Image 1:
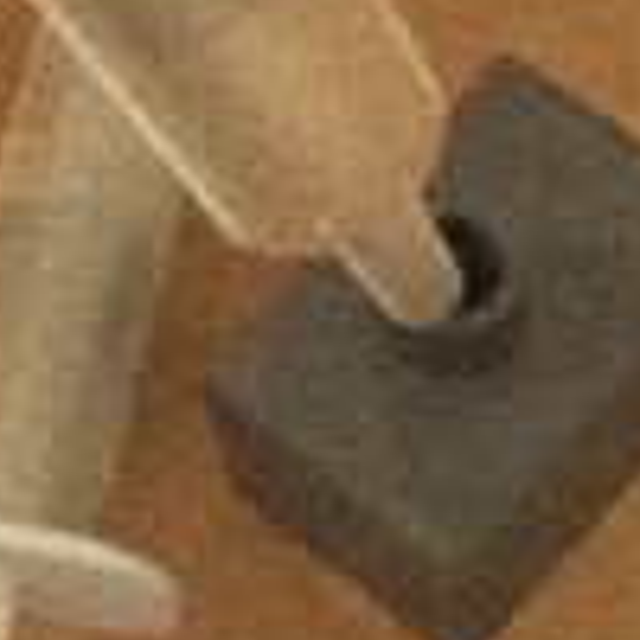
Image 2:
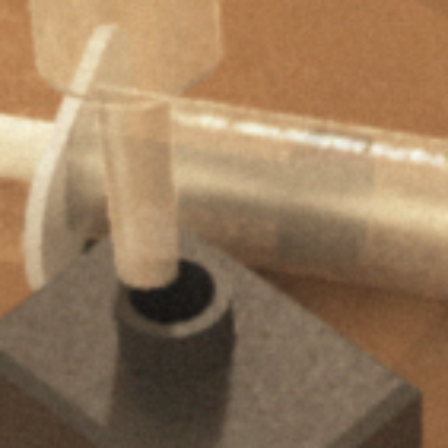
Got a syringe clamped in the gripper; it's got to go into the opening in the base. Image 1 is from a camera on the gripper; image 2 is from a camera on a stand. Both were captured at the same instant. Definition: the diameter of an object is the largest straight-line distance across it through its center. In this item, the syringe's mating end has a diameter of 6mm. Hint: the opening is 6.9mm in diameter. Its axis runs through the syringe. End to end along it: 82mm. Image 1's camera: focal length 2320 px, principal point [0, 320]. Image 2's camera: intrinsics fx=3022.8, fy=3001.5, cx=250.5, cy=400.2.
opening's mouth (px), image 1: [446, 265]
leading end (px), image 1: [421, 289]
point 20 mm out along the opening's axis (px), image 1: [435, 94]
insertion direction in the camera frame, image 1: [0.20, 0.43, 0.88]
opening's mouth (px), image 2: [172, 291]
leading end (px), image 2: [148, 270]
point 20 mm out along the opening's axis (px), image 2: [153, 114]
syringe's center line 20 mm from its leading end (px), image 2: [128, 52]
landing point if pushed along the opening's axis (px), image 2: [149, 276]
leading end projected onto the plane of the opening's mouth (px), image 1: [422, 294]

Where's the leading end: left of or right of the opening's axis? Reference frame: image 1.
left

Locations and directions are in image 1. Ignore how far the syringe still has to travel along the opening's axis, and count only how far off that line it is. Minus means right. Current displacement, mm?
1.6 mm

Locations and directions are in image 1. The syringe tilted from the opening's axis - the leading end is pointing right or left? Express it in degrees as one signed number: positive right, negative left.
14

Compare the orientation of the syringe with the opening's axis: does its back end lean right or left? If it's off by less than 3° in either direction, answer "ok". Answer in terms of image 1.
left

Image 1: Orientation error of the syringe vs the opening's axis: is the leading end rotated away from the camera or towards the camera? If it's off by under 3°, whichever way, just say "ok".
ok

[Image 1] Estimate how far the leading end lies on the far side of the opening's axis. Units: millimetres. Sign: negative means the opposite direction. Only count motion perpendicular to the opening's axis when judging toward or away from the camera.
-1.8

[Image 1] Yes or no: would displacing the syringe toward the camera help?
No

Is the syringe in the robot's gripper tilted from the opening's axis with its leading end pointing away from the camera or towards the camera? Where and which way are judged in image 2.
towards

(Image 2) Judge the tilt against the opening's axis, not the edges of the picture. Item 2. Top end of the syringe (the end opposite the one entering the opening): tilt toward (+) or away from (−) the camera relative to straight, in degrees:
-14°
